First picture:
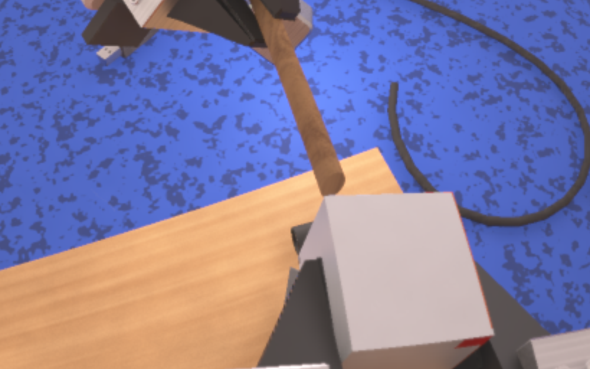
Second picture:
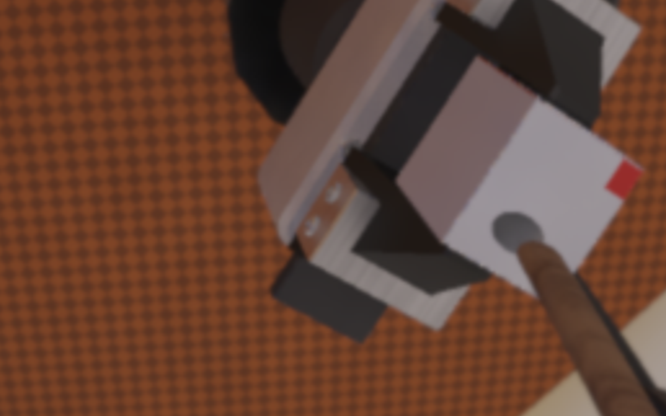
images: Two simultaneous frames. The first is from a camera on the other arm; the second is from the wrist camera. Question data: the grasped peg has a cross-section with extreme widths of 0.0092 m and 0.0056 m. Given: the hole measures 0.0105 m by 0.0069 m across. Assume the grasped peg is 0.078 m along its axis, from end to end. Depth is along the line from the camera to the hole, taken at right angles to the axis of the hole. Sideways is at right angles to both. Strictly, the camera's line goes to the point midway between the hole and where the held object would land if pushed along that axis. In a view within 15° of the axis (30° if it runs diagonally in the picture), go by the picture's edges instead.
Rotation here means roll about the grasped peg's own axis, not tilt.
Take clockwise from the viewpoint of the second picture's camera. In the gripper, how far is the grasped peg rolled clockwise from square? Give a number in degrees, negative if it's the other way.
32

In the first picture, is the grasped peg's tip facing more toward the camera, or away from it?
toward

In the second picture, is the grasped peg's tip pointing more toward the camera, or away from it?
away

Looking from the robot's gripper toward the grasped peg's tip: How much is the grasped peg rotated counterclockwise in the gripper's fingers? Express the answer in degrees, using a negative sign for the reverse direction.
-32

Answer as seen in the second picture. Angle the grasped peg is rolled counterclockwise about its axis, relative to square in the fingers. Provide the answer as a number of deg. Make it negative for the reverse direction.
-32

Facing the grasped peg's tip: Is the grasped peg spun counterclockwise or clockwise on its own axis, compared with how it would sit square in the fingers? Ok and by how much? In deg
32° counterclockwise
